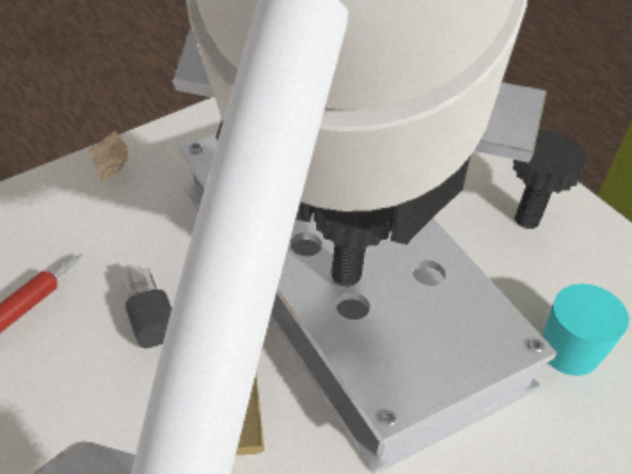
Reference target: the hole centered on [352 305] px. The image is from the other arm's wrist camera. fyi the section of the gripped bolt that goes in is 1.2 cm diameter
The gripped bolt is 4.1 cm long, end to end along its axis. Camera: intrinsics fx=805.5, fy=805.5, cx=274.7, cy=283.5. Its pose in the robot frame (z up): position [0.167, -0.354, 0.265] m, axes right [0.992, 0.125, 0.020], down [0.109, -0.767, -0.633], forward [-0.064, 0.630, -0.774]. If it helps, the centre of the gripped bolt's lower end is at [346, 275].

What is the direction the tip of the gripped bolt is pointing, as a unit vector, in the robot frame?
[0.00, 0.01, -1.00]

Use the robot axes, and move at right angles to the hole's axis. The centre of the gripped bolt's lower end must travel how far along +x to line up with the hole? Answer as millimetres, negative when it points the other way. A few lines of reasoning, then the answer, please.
Move right ≈ 4.2 mm, along [1.00, -0.04, 0.00]
Move to the far side ≈ -12.3 mm, along [0.04, 1.00, 0.00]
x: 4.2 × 1.0 + -12.3 × 0.04 = 3.7 mm
=> +3.7

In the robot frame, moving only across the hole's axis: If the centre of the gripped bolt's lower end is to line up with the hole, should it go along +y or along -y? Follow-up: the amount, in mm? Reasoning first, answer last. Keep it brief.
Move right ≈ 4.2 mm, along [1.00, -0.04, 0.00]
Move to the far side ≈ -12.3 mm, along [0.04, 1.00, 0.00]
y: 4.2 × -0.04 + -12.3 × 1.0 = -12.5 mm
=> 12.5 mm -y

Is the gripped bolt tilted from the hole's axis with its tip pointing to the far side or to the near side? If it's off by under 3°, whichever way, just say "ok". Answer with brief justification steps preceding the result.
If it were straight, the gripped bolt would be seen about 40° from end-on
It's seen about 40° from end-on
Its top leans 40 - 40 = 0°
=> ok

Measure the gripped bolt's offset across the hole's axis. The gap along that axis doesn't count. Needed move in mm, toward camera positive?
12.3 mm

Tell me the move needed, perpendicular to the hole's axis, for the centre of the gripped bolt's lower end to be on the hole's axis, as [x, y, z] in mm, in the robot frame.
[3.6, -12.4, 0.0]

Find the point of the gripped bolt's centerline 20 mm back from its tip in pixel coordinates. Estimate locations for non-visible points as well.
[350, 240]

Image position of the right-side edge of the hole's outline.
[370, 308]

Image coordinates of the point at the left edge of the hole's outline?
[335, 303]

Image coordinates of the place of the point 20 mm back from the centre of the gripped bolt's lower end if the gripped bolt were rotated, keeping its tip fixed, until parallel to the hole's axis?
[351, 240]

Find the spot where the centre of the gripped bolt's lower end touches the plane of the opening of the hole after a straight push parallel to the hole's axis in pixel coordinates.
[345, 279]
